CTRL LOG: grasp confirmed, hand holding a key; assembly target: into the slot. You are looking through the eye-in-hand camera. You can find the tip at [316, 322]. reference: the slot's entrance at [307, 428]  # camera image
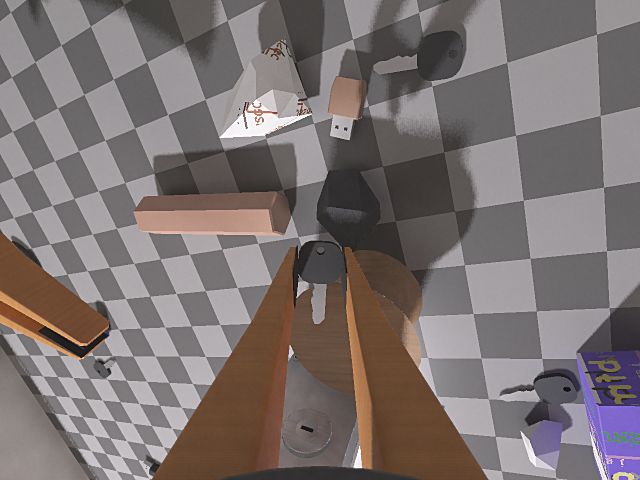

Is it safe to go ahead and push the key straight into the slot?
No. Swing the key's rear end 3.1° to the left and 7.6° toward the viewer, pivoting on its tip. Roll it 20.6° clockwise, as seen from its rear end. Shift the key 6.2 mm to the left and 2.3 mm away from the viewer. Then slide it straight in.
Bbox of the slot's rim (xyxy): [300, 425, 313, 432]
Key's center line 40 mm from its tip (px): [320, 248]
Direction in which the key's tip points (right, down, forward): [-0.05, 0.96, 0.29]
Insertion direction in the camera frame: [0.00, 0.91, 0.41]
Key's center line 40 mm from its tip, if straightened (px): [316, 252]
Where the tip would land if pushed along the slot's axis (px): [317, 432]
